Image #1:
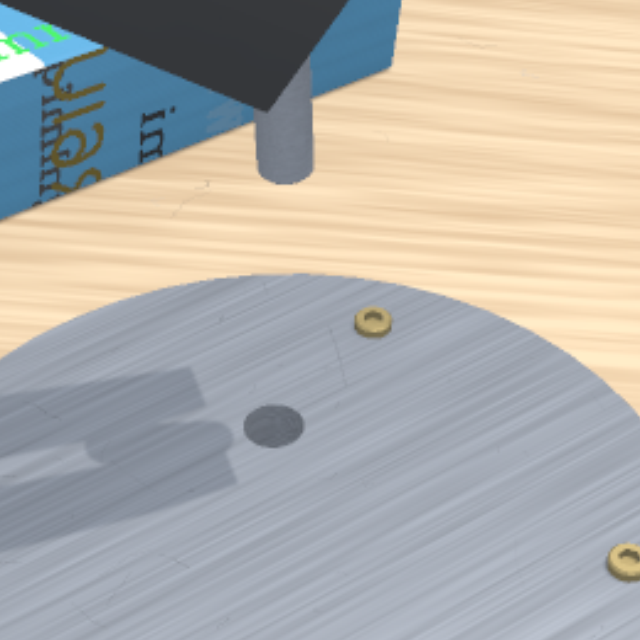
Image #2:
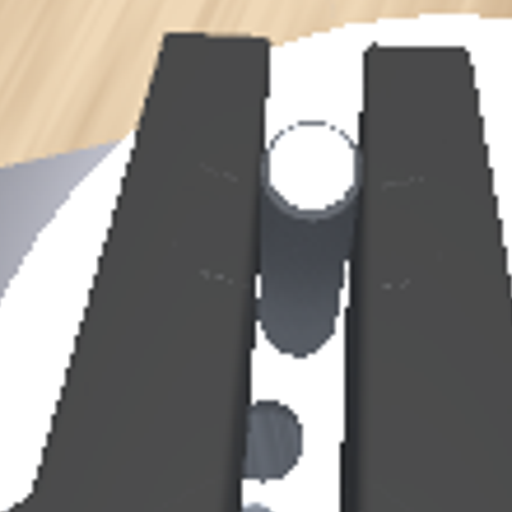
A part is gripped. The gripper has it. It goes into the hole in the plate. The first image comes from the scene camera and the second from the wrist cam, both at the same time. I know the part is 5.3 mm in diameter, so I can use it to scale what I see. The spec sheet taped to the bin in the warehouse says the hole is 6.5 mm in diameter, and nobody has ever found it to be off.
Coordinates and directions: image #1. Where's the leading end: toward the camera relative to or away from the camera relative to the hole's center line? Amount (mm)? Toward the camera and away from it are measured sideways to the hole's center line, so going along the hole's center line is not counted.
toward, 1.5 mm
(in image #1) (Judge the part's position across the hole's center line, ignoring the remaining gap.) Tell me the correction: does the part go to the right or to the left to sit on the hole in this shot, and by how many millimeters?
To the left, 2.0 millimeters
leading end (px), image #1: [285, 170]
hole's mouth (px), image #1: [273, 425]
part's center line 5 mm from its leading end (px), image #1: [283, 126]
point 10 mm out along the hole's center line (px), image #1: [271, 356]
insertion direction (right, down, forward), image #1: [0.01, 0.73, 0.69]
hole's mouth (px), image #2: [265, 440]
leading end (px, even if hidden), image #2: [298, 318]
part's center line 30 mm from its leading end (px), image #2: [309, 196]
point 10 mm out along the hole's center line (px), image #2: [265, 416]
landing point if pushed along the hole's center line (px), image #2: [291, 422]
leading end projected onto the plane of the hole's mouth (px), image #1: [293, 435]
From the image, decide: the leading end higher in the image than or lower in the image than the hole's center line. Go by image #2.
higher
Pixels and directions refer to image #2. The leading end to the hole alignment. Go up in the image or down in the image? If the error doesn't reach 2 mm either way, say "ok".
ok
